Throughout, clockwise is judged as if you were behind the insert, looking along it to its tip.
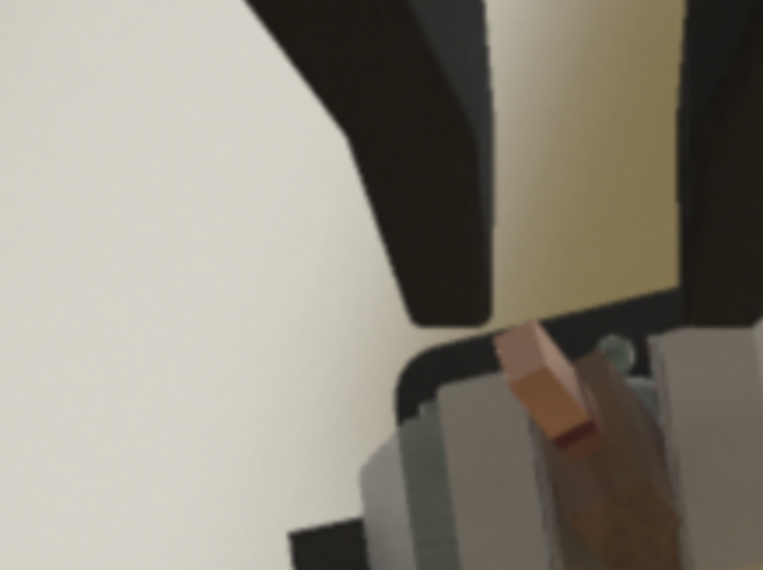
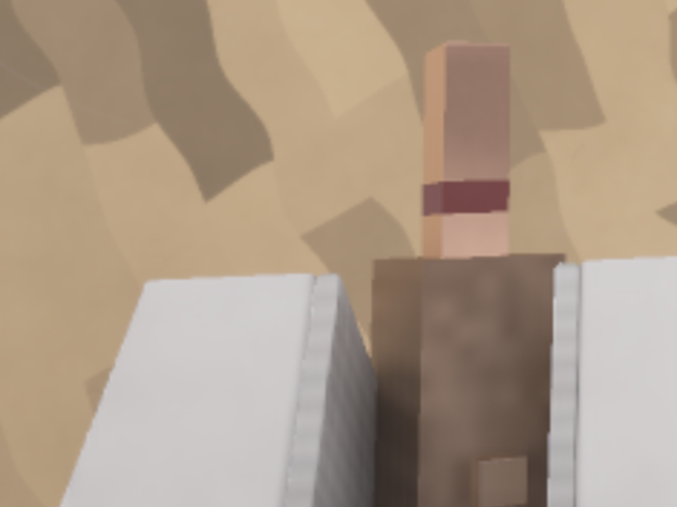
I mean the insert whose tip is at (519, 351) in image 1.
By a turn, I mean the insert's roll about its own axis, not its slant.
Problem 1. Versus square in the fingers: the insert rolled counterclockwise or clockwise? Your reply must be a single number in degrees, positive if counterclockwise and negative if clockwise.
-19
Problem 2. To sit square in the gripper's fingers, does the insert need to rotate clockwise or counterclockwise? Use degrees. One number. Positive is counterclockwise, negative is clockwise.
19
